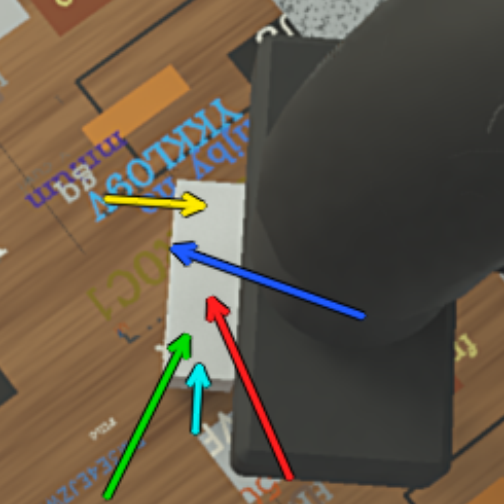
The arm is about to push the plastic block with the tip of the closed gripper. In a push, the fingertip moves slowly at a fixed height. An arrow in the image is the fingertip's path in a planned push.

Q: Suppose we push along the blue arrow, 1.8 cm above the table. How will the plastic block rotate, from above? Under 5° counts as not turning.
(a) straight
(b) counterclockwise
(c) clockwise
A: b
